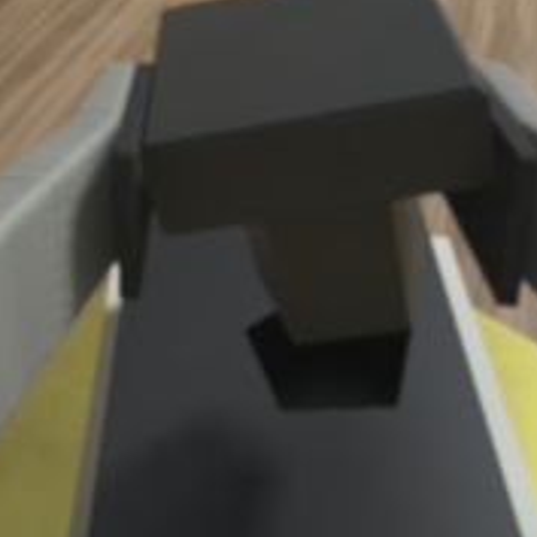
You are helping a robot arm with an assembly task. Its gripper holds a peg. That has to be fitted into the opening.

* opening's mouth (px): (330, 347)
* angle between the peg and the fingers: 82°
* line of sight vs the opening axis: 42°
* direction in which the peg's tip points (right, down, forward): [0.25, 0.85, 0.47]
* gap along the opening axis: 20 mm
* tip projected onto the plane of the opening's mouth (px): (347, 371)
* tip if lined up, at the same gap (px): (326, 261)
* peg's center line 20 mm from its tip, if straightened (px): (340, 182)

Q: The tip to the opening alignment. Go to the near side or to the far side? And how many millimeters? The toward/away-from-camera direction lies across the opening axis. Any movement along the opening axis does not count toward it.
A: 5 mm to the far side

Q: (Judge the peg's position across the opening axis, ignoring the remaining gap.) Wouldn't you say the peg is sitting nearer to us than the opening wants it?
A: Yes

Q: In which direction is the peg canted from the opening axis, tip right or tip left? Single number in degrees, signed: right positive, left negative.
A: 7

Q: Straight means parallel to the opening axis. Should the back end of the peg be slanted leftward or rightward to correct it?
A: It should be slanted rightward.

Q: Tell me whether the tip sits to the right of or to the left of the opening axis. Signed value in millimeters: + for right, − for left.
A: 3
